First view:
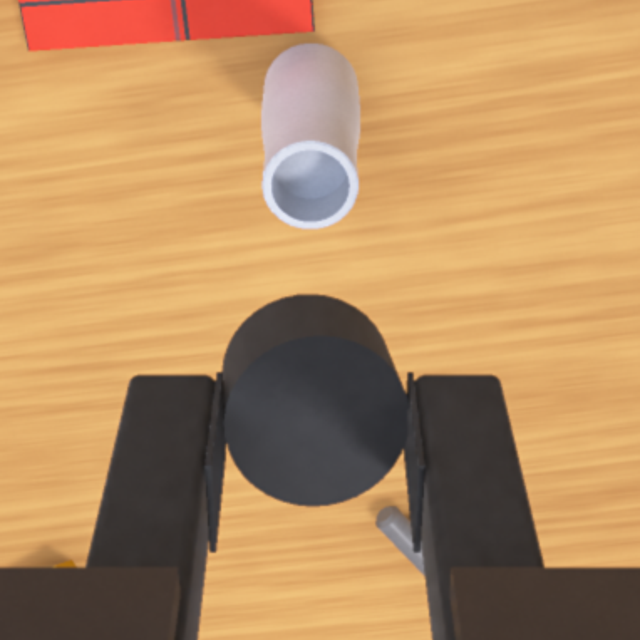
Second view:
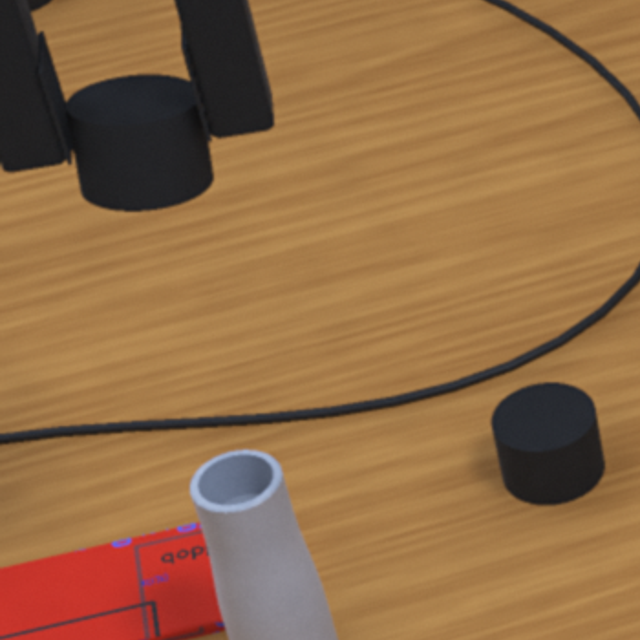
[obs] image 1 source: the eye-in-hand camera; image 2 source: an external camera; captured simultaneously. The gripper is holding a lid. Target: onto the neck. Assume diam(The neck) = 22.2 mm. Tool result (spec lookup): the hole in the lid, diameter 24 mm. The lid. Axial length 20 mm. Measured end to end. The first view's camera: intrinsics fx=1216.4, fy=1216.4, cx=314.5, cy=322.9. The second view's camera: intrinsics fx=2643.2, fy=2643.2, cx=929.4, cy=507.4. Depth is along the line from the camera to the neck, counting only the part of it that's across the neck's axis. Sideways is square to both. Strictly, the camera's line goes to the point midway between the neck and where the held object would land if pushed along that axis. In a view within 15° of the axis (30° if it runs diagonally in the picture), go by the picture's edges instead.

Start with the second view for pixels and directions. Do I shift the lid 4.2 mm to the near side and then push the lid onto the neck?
Not yet. Swing the lid's back end 7 deg left and 10 deg to the near side, pivoting on its leading end. Then make that move, and guide it straight on.
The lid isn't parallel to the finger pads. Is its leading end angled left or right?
Left
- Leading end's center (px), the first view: [306, 373]
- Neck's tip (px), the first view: [310, 186]
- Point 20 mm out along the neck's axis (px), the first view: [310, 225]
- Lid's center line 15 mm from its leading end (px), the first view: [314, 409]
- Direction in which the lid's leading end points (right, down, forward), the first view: [-0.09, -0.34, 0.94]
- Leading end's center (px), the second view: [147, 184]
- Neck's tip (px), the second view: [235, 479]
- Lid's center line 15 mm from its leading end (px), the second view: [137, 121]
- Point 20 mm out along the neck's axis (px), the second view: [217, 417]
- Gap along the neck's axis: 85.3 mm
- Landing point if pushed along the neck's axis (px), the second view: [233, 468]
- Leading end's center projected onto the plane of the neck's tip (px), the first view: [308, 170]
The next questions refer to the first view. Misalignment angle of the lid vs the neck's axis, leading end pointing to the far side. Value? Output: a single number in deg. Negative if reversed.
11
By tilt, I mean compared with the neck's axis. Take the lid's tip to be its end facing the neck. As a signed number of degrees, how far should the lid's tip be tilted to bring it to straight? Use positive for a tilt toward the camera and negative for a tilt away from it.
+11°
